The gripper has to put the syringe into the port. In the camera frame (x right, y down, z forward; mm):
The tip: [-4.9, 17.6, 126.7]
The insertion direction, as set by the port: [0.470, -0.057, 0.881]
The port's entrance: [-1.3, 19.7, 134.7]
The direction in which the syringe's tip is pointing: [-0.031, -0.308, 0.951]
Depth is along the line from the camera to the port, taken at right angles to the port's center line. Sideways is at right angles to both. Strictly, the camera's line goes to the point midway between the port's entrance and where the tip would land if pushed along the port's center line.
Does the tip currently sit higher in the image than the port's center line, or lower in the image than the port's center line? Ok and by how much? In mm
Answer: Higher, 2 mm
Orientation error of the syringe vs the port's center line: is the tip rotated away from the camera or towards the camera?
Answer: Away
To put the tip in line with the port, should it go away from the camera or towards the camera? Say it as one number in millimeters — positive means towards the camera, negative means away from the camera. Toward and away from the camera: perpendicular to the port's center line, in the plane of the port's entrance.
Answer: -2
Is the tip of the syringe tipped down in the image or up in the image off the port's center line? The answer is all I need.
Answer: Up
